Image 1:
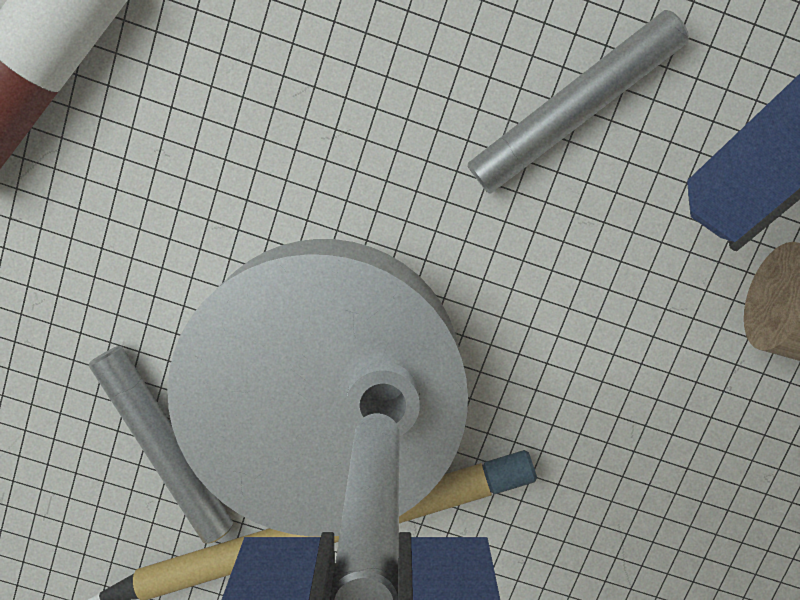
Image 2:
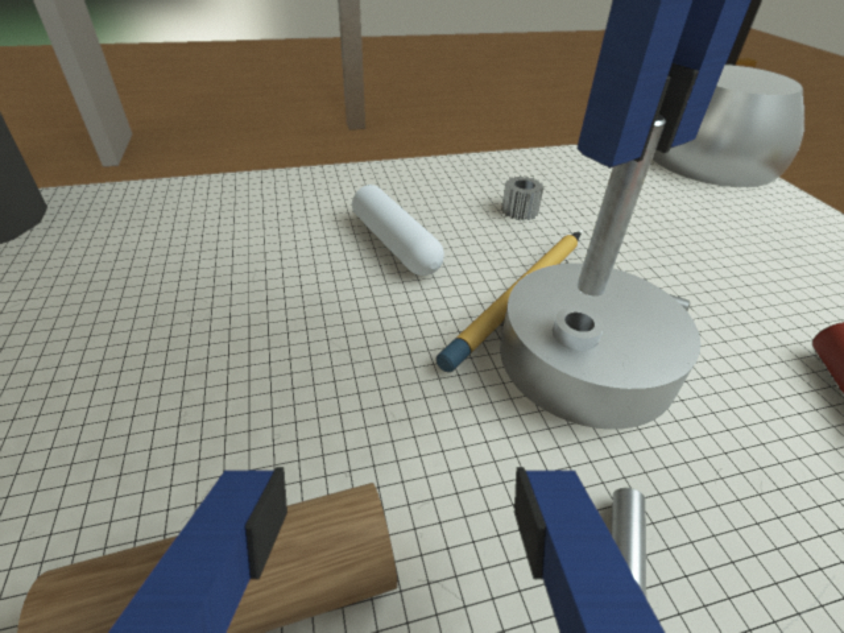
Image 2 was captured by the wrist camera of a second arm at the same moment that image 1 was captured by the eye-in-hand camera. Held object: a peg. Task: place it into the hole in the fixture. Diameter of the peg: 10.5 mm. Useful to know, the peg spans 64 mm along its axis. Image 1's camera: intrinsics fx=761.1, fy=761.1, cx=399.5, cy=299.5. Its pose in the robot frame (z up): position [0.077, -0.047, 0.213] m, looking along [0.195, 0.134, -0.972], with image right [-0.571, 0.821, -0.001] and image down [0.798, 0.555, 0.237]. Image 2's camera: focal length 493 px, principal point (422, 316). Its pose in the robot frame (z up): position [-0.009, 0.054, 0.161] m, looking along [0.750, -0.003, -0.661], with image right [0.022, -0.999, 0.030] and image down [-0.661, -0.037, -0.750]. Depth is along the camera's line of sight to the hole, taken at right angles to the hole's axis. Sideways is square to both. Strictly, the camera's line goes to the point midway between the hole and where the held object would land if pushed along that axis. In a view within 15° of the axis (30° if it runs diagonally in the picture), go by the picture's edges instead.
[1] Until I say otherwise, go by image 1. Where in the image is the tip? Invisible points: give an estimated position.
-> (377, 433)

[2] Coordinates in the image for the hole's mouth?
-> (382, 405)

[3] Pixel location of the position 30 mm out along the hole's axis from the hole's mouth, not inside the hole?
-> (379, 457)

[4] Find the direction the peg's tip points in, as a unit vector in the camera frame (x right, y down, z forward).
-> [0.00, -0.23, 0.97]

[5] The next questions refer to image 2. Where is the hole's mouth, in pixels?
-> (579, 321)

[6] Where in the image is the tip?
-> (590, 288)

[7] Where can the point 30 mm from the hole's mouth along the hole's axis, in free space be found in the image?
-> (599, 259)

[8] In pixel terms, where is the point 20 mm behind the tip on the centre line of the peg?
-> (605, 244)

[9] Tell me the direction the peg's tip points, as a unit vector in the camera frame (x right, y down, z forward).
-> [-0.03, 0.75, 0.66]

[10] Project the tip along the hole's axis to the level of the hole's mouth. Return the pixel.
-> (580, 320)

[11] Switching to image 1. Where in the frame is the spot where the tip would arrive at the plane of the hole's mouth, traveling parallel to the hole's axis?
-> (379, 407)

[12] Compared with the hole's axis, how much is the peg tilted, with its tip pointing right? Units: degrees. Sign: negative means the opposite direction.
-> 0

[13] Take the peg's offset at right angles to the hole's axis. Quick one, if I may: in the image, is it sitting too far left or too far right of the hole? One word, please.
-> left
